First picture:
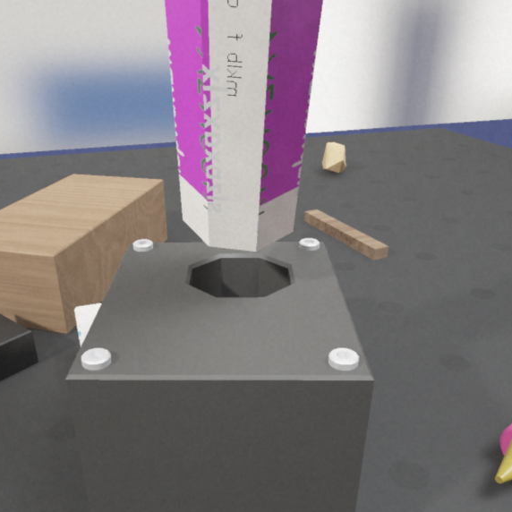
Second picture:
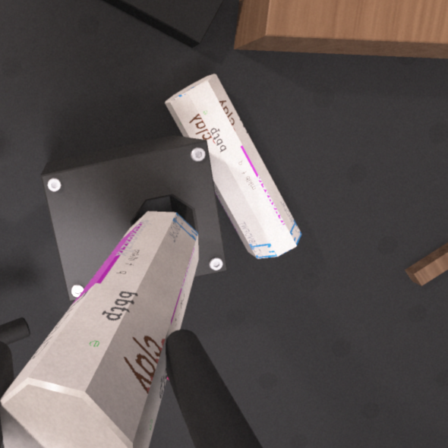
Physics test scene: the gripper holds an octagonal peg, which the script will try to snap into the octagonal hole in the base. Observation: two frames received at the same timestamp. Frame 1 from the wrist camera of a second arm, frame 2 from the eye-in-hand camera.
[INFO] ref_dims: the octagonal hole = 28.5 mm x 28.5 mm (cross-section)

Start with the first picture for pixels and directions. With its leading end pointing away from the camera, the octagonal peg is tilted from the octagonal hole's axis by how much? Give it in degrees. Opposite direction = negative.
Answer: +24
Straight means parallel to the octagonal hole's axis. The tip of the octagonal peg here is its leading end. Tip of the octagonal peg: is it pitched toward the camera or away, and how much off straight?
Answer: Away, 24°
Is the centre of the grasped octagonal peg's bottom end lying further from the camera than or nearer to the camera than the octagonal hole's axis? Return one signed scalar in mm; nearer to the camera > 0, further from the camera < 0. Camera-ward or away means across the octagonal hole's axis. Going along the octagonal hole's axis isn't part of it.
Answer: +5.3
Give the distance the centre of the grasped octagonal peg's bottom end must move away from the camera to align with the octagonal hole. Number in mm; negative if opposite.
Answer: +5.3
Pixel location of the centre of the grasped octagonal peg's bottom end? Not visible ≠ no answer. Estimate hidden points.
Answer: (240, 212)
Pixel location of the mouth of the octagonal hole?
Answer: (240, 273)
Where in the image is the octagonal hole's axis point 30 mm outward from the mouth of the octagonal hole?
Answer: (240, 167)
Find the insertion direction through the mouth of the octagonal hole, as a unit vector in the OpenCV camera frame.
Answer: [0.02, 0.87, 0.49]
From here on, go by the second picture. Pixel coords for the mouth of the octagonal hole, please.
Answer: (164, 227)
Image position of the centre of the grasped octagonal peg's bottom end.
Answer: (163, 243)
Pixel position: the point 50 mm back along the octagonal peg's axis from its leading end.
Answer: (133, 303)
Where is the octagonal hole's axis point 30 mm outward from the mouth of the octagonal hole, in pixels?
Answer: (182, 247)
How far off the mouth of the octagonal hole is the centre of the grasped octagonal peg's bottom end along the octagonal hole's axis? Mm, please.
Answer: 19.7 mm
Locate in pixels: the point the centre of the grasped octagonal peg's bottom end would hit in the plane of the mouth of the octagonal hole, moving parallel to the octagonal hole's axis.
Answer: (153, 230)
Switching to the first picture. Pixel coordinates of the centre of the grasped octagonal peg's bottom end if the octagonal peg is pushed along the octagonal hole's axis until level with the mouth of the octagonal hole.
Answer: (240, 281)
